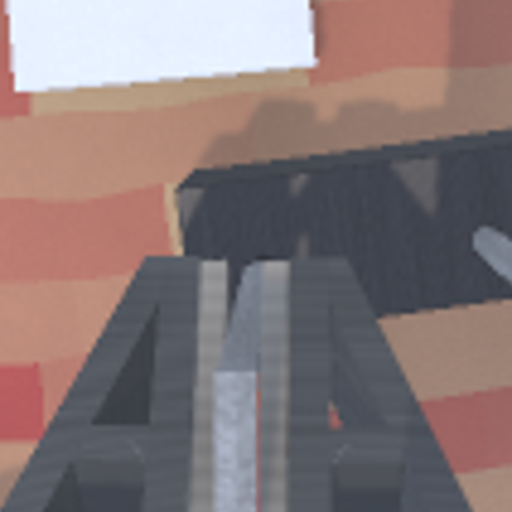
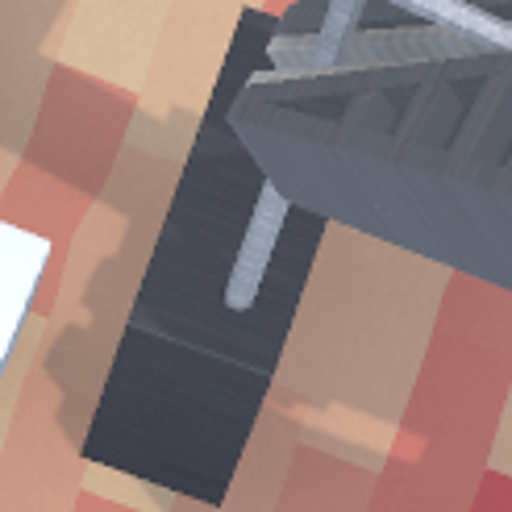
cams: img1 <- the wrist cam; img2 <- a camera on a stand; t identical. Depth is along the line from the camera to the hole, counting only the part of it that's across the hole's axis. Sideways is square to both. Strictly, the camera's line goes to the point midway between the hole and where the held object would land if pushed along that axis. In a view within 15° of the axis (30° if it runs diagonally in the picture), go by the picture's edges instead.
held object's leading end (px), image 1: [257, 275]
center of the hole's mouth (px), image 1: [264, 272]
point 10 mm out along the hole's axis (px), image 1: [262, 283]
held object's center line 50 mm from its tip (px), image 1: [244, 343]
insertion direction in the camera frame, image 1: [0.01, 0.12, 0.99]
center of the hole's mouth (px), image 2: [237, 294]
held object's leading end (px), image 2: [237, 299]
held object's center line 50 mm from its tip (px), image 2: [319, 79]
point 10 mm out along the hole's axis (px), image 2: [253, 252]
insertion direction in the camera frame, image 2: [-0.09, 0.53, 0.84]
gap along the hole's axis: 0.2 mm
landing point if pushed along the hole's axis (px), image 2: [237, 300]
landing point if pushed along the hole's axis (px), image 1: [257, 275]
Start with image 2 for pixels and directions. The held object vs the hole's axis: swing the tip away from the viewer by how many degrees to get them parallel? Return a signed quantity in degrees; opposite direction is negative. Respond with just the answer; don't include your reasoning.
0
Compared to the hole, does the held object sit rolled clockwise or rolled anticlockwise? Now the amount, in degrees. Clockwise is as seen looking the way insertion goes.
Hard to tell from this view: somewhere between 16 degrees clockwise and 22 degrees anticlockwise. A closer look or another angle would help.
